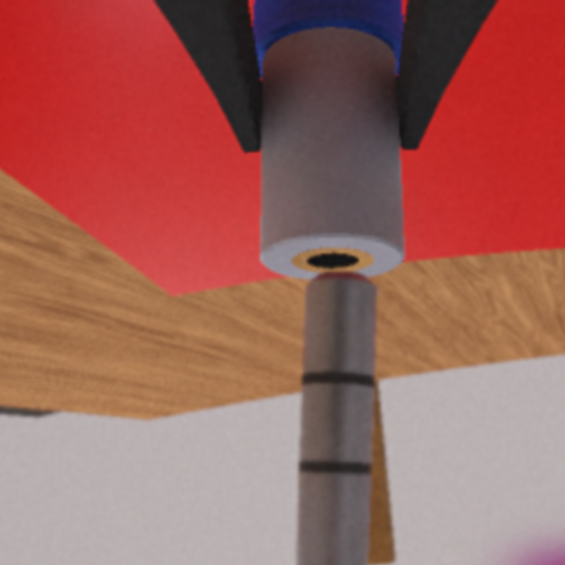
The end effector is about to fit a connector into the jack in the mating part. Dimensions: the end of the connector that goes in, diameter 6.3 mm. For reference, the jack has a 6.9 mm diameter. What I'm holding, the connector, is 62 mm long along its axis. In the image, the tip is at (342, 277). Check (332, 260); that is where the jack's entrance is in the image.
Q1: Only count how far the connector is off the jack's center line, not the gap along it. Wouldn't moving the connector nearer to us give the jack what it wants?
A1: No
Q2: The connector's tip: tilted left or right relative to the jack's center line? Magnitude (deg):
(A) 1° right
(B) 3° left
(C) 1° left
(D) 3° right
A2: D
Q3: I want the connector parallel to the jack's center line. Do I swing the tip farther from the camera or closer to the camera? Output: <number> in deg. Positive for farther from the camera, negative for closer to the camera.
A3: 2
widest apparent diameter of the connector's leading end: 50 px
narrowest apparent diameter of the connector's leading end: 12 px
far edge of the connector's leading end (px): (342, 283)
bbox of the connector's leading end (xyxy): [317, 270, 366, 283]
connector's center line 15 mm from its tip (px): (335, 444)
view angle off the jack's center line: 72°
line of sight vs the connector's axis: 75°
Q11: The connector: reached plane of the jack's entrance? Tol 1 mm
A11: no
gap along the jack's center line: 11.2 mm
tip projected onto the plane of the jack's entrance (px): (339, 164)
